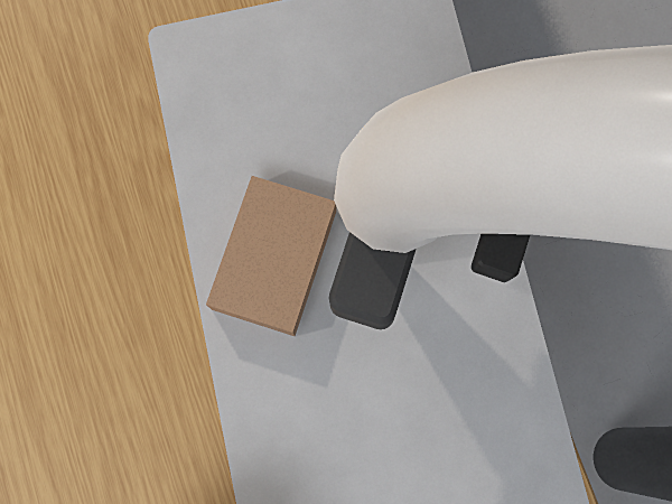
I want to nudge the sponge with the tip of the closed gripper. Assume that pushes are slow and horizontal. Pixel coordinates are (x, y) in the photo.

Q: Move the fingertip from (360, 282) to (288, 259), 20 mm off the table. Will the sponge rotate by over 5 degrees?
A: No
